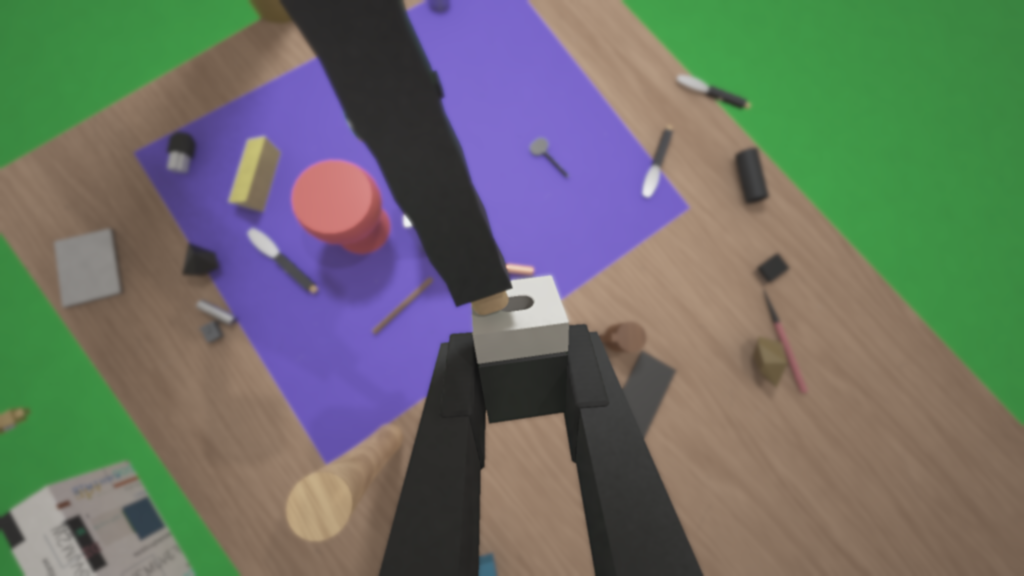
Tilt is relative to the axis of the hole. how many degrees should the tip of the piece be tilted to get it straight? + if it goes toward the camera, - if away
+8.1°
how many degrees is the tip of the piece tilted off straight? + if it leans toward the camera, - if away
-8.1°
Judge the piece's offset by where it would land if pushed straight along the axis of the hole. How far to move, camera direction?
1.6 mm away from the camera.
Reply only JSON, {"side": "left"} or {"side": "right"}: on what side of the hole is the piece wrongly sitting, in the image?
{"side": "left"}
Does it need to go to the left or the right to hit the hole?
right
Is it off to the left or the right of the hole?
left
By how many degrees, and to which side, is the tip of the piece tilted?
12.0° to the right
